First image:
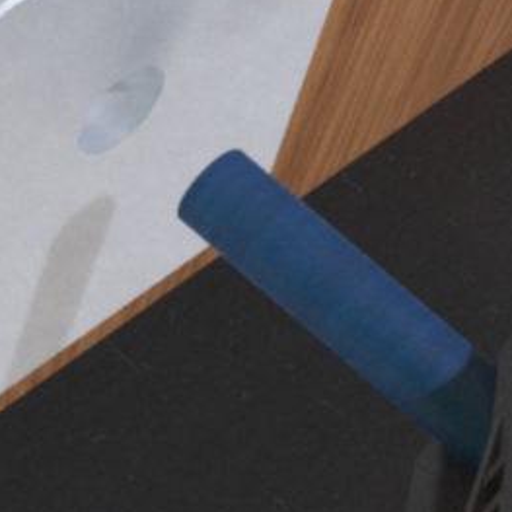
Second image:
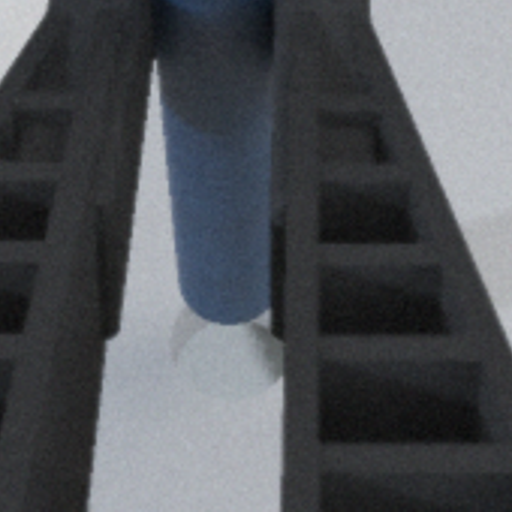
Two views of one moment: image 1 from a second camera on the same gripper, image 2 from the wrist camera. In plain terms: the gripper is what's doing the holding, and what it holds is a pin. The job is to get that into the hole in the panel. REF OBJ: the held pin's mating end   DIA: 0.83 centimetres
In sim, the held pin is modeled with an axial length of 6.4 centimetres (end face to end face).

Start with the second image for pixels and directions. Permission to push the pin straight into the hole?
Yes. It's lined up and straight, so guide it straight in.
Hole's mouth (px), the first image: (122, 110)
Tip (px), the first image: (210, 184)
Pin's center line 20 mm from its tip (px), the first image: (377, 326)
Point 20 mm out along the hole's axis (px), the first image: (285, 253)
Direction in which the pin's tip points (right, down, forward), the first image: [-0.76, -0.64, 0.08]
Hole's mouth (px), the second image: (232, 341)
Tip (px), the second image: (230, 276)
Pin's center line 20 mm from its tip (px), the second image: (222, 143)
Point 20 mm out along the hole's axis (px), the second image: (225, 226)
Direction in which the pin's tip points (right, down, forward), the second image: [0.00, 0.66, 0.75]
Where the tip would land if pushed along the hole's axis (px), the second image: (233, 334)
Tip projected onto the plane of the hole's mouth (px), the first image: (125, 110)

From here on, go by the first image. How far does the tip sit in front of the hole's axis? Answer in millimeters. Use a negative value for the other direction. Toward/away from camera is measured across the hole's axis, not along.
-1
